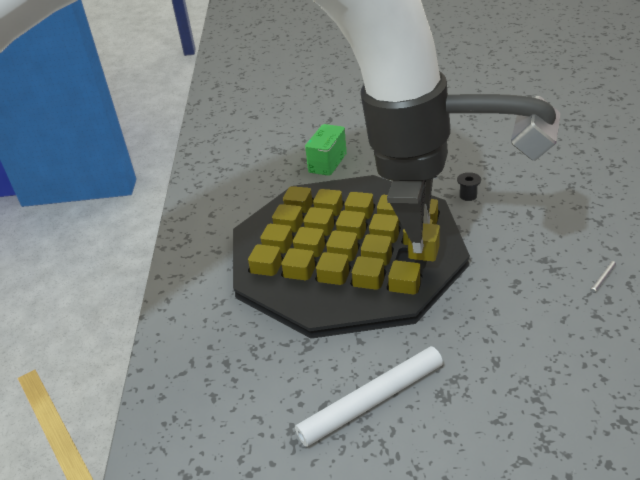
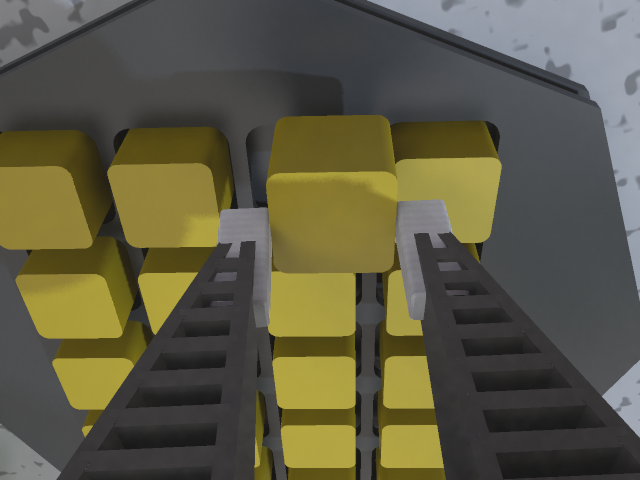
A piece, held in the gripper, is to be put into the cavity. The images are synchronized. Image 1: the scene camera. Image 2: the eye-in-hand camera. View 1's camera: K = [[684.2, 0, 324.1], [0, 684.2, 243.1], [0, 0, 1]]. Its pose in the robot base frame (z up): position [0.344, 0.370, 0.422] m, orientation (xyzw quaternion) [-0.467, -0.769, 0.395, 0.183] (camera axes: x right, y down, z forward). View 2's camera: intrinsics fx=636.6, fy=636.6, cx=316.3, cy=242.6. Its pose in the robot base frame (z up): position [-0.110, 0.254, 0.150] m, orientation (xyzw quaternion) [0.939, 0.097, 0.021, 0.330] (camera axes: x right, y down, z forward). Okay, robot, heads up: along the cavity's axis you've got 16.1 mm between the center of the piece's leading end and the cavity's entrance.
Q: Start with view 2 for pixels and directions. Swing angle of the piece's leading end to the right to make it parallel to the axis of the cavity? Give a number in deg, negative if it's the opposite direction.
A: 0.0
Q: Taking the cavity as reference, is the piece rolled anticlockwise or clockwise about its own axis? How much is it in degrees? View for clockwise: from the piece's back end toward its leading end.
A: 0.2° clockwise
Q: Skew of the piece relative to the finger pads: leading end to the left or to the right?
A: right
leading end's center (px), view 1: (423, 251)
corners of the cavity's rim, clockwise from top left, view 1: (399, 247), (429, 250), (424, 270), (392, 266)
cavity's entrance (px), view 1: (411, 258)
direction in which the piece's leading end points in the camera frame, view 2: [0.03, -0.62, 0.78]
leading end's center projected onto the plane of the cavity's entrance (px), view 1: (423, 265)
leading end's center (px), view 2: (333, 165)
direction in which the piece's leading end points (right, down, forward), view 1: [0.09, 0.78, 0.62]
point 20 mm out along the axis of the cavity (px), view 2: (302, 222)
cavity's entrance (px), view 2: (306, 175)
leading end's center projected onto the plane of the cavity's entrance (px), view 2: (333, 130)
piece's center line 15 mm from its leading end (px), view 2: (332, 204)
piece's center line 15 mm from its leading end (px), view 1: (423, 238)
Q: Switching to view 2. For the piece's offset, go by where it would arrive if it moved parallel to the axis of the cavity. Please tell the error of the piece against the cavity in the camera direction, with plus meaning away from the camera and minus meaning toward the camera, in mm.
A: -13.2 mm
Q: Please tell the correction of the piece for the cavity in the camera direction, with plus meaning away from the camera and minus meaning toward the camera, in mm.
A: +13.2 mm
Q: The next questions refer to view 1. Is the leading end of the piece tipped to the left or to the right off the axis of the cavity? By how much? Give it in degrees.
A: 0.0°
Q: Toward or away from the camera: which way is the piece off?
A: Toward the camera
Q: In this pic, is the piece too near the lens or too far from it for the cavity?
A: Too near
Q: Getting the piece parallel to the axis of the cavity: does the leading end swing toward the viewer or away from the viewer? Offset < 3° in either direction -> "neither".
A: neither
